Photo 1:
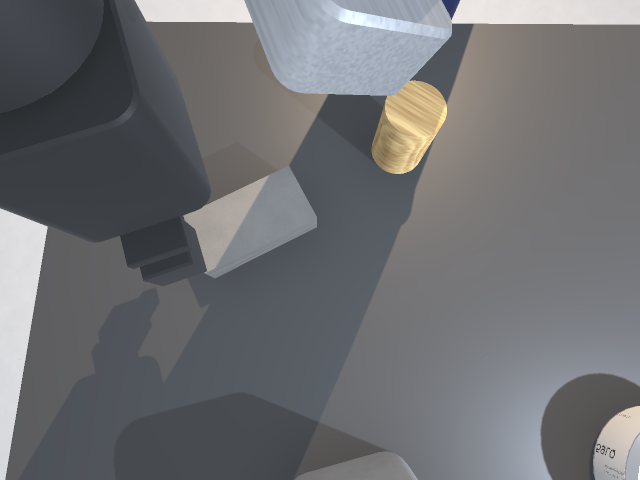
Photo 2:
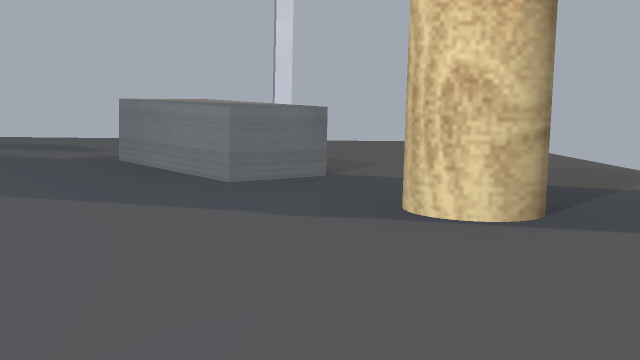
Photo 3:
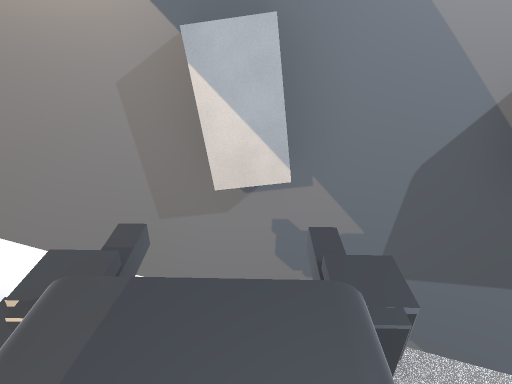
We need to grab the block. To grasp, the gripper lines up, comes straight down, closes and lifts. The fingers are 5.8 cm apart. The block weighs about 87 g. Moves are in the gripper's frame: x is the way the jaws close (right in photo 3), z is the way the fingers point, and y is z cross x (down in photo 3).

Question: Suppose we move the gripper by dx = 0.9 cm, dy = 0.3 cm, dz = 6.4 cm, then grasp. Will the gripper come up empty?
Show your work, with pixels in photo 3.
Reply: Open fingertips: (201, 168) and (308, 170)
Their height above the table: 2.9 cm
Way in: clear.
Between the pads: nothing. They close 0.3 cm short of it.
Answer: Yes.

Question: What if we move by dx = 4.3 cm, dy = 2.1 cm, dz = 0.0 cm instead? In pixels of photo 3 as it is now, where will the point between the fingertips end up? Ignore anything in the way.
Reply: (338, 279)

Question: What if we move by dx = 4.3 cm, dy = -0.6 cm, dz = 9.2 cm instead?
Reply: (310, 138)

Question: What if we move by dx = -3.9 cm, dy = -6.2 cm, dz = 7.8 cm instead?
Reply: (157, 33)

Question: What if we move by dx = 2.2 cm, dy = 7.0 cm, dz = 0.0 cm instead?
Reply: (277, 356)

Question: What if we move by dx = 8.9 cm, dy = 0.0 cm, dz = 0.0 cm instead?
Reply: (469, 239)

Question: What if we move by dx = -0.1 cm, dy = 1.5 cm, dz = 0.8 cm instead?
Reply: (228, 252)

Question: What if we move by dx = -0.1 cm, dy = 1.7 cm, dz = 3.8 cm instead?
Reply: (233, 218)
